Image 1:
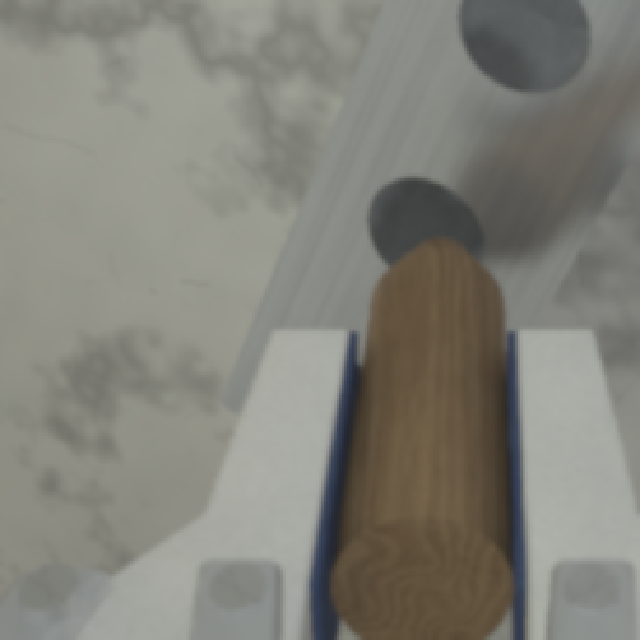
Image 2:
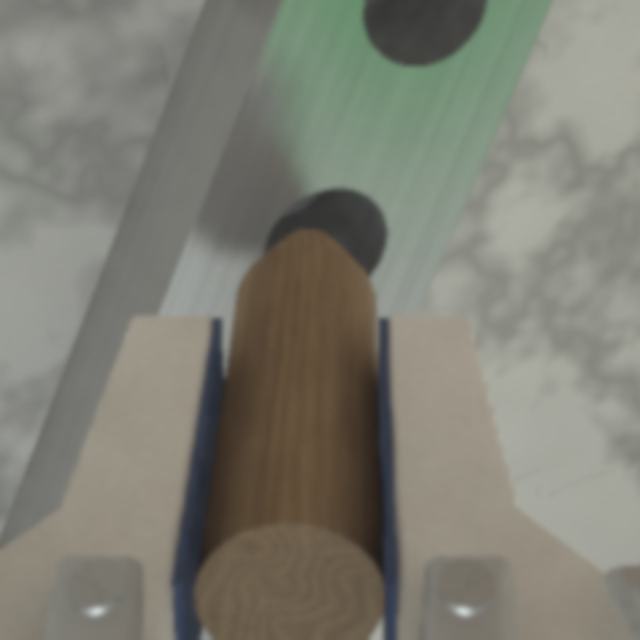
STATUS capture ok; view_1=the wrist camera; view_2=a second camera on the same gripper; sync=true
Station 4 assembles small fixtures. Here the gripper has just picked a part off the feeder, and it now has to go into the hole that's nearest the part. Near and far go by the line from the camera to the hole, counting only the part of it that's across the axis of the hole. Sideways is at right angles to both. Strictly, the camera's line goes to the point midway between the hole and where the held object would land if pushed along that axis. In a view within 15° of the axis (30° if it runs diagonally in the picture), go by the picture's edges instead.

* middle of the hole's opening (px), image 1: (425,234)
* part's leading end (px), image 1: (440,261)
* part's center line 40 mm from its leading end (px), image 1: (427,504)
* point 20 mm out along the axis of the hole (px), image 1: (358,326)
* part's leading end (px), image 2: (308,253)
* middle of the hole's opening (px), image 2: (326,247)
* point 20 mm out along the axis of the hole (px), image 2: (384,345)
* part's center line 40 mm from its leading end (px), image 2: (294,510)
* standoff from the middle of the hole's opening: 2.7 mm
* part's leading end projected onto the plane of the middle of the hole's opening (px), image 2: (301,241)
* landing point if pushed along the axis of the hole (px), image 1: (448,249)

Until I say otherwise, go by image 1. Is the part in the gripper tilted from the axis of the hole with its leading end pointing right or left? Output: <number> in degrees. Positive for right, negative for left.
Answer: -17

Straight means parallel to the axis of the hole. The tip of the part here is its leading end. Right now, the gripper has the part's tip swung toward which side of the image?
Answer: Left

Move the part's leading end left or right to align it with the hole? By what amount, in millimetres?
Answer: left, 3.6 mm

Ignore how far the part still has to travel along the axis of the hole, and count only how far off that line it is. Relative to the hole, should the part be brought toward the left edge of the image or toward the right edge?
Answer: It should be brought toward the left edge.

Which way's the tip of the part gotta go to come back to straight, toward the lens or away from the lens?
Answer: Toward

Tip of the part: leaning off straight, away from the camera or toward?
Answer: Away

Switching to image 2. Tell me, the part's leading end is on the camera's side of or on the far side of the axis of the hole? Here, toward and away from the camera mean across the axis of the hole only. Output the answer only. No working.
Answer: camera's side

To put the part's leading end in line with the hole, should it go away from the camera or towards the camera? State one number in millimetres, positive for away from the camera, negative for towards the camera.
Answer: 2.8

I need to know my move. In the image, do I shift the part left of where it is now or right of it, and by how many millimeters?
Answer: Right of it, 2.3 mm

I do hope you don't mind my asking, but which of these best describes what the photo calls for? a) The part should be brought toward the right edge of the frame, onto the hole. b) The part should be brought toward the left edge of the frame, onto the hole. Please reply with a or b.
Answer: a
